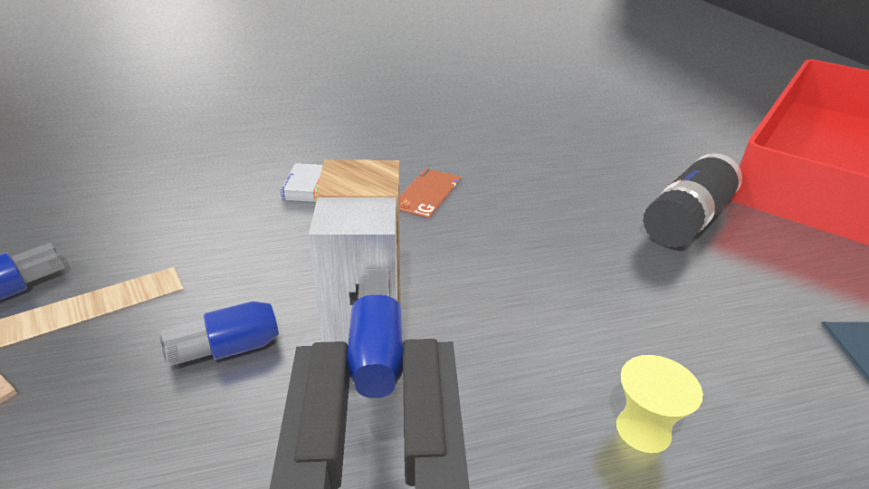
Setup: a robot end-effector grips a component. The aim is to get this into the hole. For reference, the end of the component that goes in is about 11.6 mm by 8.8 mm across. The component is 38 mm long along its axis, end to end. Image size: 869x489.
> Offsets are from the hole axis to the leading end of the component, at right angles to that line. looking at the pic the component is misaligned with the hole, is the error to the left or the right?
to the right
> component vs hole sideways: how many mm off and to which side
2.9 mm, right
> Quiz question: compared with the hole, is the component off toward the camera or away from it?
Toward it
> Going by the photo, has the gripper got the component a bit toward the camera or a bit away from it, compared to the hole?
A bit toward the camera, 6.7 mm.
